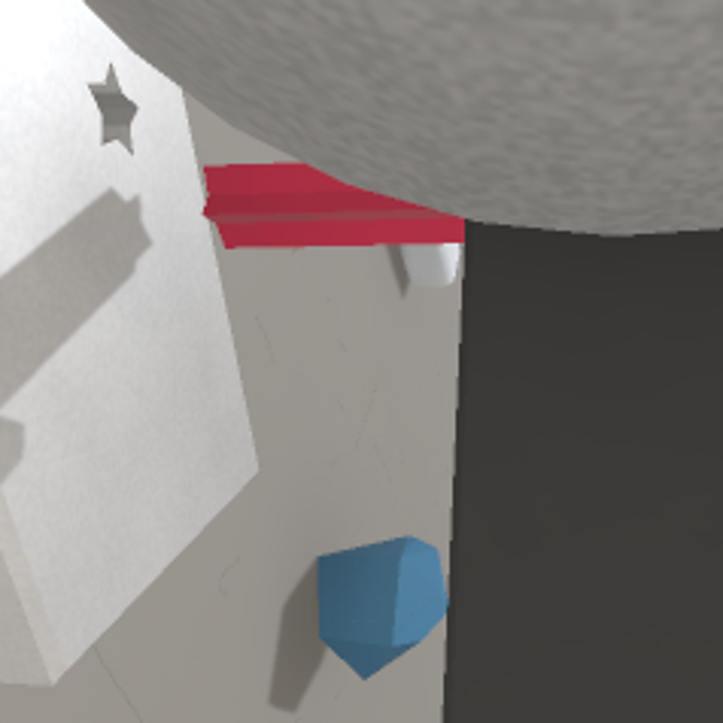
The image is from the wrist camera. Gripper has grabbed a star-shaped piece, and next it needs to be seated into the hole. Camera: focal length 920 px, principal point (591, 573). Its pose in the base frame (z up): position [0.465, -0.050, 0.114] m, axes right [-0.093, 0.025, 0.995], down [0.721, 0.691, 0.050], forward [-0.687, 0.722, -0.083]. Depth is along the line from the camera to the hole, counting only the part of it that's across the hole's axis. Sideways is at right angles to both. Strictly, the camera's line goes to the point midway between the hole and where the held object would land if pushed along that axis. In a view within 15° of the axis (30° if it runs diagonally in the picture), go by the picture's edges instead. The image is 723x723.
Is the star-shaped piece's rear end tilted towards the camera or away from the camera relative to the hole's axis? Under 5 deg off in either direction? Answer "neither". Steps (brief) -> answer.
Tip at (219, 204)
20 mm back along its center line: (382, 200)
If it were straight, that would be at (383, 207)
The difference has a component of 0.3 px towards the camera
At about 2.59 px/mm, that's 0.3 / 2.59 = 0.1 mm
Its rear end leans asin(0.1 / 20) = 0° that way
=> neither
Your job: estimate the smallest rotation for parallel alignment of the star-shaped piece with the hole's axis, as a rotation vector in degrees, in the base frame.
[-2, 1, 0]
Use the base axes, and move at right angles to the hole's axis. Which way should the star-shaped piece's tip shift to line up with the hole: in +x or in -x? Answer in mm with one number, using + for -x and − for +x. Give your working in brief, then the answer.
Move down in the image ≈ -9.7 mm, along [0.38, 0.92, 0.00]
Move away from the camera ≈ -4.3 mm, along [-0.92, 0.38, 0.00]
x: -9.7 × 0.38 + -4.3 × -0.92 = 0.3 mm
=> -0.3
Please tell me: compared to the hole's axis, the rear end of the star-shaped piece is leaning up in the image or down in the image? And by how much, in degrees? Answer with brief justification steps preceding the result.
Tip at (219, 204)
20 mm back along its center line: (382, 200)
If it were straight, that would be at (383, 207)
The difference has a component of 7.3 px up in the image
At about 9.21 px/mm, that's 7.3 / 9.21 = 0.8 mm
Its rear end leans asin(0.8 / 20) = 2° that way, so its tip points down in the image
=> up, 2 deg
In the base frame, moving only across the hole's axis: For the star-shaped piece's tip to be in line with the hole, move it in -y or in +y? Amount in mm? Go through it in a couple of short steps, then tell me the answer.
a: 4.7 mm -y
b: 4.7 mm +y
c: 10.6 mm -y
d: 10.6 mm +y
Move down in the image ≈ -9.7 mm, along [0.38, 0.92, 0.00]
Move away from the camera ≈ -4.3 mm, along [-0.92, 0.38, 0.00]
y: -9.7 × 0.92 + -4.3 × 0.38 = -10.6 mm
=> c
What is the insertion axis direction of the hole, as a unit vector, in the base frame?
[0.00, 0.00, -1.00]
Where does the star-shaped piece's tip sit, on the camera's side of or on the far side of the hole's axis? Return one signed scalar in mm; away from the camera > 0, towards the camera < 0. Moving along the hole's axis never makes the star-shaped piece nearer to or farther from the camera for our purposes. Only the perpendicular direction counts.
4.3
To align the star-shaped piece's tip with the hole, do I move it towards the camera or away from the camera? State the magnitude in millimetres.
towards, 4.3 mm
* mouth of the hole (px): (115, 111)
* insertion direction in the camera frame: [-1.00, -0.05, 0.08]
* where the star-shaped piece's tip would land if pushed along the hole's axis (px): (151, 203)
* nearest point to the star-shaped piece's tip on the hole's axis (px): (188, 111)
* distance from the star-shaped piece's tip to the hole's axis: 10.6 mm
